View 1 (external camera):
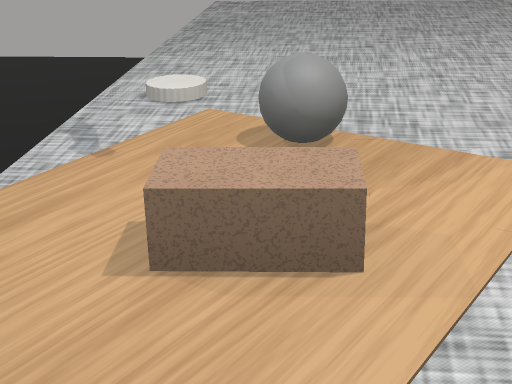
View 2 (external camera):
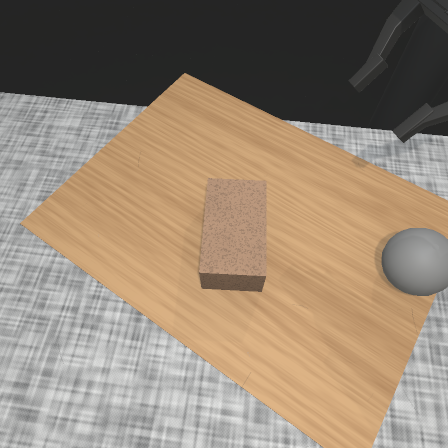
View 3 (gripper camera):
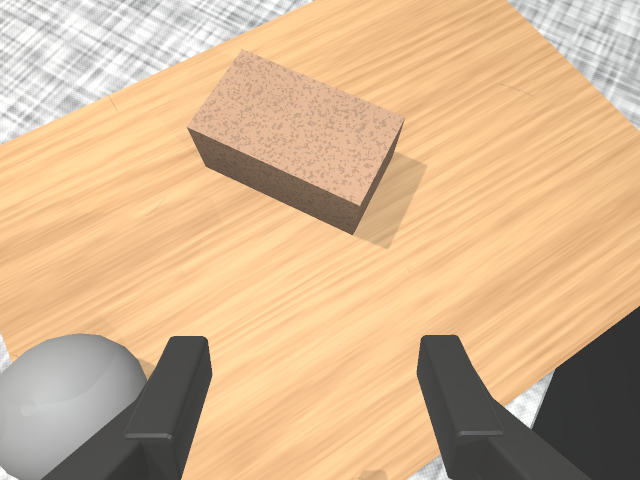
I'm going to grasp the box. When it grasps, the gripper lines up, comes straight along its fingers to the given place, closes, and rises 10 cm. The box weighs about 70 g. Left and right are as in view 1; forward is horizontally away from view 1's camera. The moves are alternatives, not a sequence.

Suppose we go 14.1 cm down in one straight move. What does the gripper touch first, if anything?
The table

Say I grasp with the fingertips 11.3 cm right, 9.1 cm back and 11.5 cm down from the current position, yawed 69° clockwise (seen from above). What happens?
It slips out as the fingers close.

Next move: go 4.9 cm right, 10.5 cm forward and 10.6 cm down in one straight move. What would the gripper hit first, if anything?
Nothing
